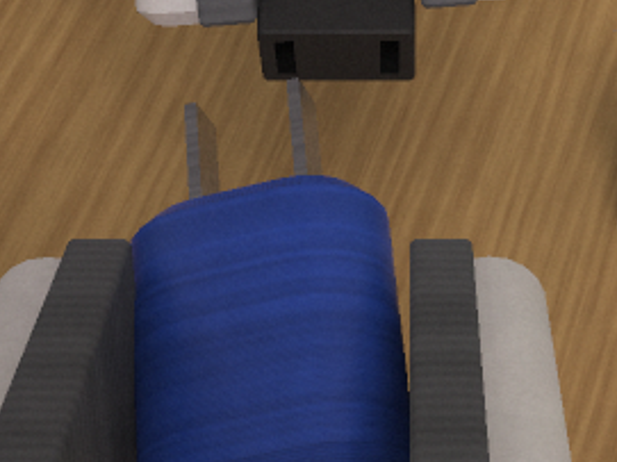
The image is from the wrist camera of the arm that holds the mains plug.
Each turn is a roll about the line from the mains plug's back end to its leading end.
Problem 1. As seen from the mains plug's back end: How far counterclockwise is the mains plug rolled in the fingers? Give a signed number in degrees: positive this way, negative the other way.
15.5
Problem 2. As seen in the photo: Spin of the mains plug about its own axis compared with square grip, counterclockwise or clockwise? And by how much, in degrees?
15.5° counterclockwise
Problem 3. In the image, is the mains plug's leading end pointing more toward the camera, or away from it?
away
